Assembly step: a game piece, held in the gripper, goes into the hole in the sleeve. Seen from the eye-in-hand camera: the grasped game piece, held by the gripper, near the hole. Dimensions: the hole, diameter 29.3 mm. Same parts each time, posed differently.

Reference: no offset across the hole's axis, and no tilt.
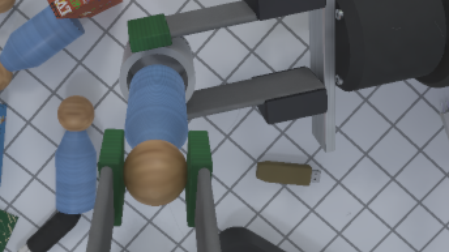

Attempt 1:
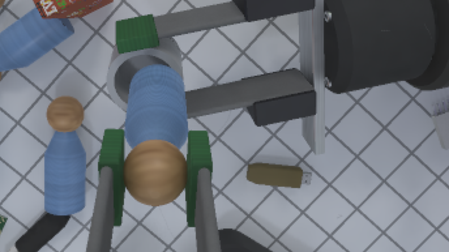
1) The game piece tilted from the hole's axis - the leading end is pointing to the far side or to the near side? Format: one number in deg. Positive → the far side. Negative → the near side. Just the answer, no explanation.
0
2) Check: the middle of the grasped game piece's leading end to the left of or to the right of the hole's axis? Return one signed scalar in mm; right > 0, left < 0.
5.8
